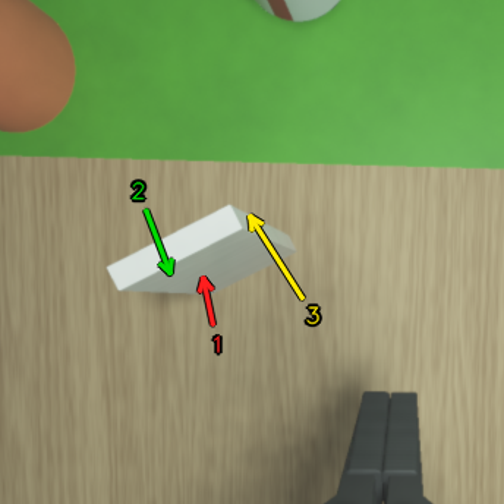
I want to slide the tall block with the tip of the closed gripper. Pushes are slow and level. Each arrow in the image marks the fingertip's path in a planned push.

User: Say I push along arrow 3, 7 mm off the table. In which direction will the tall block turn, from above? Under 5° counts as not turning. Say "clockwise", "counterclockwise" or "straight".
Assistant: counterclockwise
